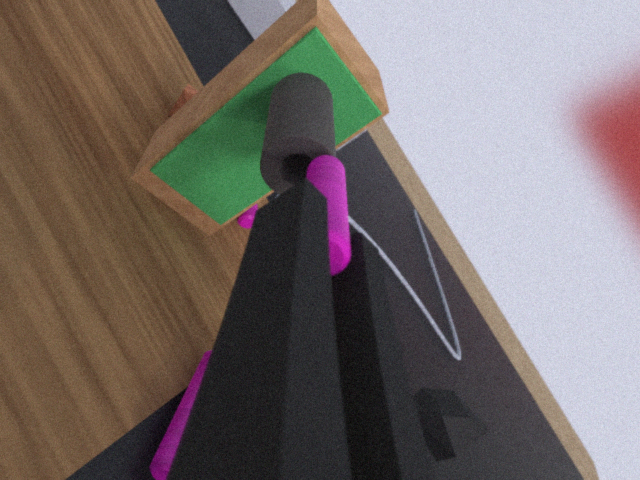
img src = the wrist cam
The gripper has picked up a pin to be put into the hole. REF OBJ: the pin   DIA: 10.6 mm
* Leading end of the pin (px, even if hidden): (326, 171)
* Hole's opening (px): (298, 169)
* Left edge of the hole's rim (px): (279, 169)
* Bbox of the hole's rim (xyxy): [279, 153, 317, 184]
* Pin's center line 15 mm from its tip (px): (325, 192)
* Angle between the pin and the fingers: 15 deg
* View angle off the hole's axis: 35 deg
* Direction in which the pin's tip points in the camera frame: [0.03, -0.49, 0.87]
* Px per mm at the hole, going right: 3.4
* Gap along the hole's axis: 3.8 mm
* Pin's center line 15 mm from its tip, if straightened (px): (327, 205)
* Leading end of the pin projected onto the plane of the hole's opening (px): (325, 163)
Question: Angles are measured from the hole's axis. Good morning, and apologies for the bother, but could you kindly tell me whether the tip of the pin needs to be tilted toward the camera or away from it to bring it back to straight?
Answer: Toward
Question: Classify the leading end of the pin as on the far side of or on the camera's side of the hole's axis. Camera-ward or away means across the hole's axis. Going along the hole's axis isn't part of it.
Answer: Camera's side
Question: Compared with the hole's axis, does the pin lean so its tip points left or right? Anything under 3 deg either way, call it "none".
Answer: none
